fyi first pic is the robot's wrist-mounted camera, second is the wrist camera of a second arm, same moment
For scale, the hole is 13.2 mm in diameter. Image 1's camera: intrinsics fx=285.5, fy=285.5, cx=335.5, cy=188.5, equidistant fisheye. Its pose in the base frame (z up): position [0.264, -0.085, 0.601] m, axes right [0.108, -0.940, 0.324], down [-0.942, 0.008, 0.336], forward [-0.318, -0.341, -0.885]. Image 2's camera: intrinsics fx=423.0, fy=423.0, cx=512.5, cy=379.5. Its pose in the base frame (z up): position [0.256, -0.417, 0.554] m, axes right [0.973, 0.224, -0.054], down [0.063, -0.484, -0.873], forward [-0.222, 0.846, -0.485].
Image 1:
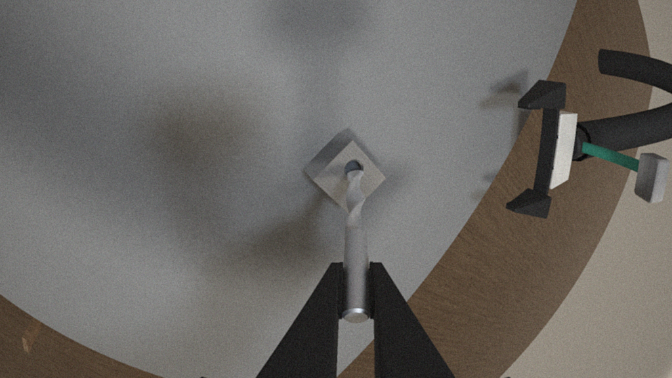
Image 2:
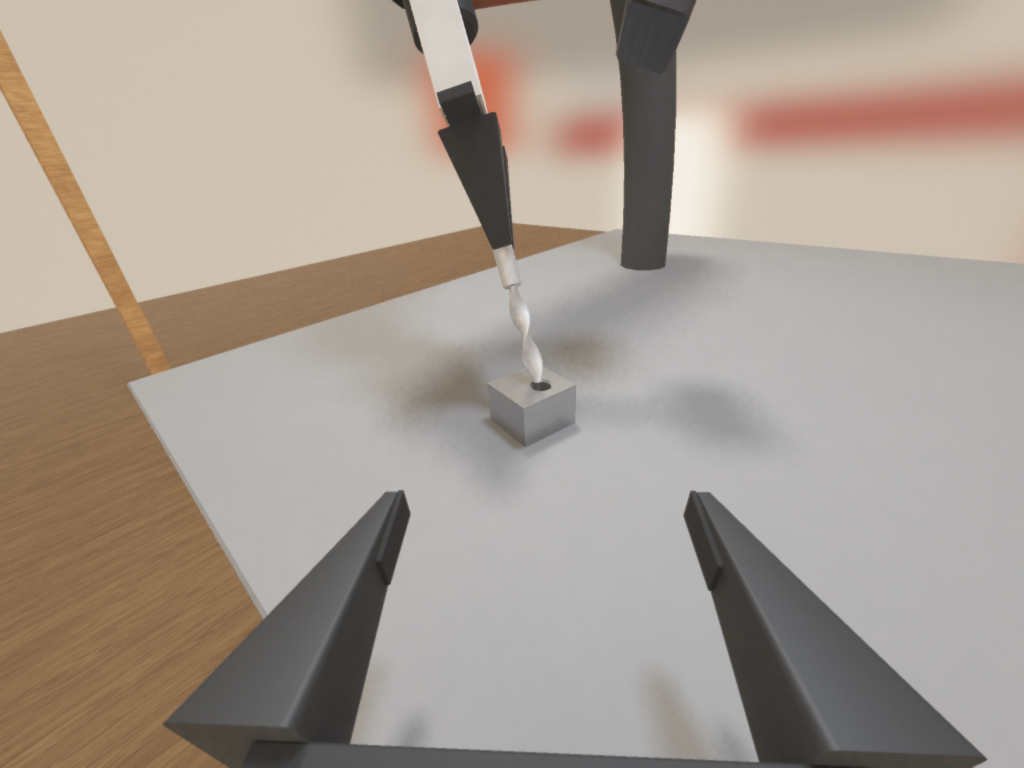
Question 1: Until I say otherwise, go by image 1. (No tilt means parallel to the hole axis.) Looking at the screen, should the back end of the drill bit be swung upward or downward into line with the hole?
upward

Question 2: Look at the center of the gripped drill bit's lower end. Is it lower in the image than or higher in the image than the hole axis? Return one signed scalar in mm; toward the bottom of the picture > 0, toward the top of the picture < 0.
2.3

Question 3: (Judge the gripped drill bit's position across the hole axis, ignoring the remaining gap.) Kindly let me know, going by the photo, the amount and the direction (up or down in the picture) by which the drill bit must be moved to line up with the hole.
Up, 2.3 mm

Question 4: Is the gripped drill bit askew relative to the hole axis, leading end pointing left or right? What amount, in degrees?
Right, 21 degrees

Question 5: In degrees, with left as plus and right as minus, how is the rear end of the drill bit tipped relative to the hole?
+21°
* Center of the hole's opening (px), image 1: (354, 169)
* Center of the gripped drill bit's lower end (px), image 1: (355, 173)
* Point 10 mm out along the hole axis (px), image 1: (359, 173)
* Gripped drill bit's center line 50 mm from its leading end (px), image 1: (355, 217)
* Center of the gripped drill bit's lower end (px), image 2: (538, 381)
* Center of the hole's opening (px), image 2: (541, 385)
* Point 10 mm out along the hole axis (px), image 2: (541, 372)
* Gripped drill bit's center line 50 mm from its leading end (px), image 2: (518, 309)
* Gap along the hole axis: 2.8 mm
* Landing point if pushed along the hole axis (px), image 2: (538, 384)
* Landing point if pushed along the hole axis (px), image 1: (353, 172)
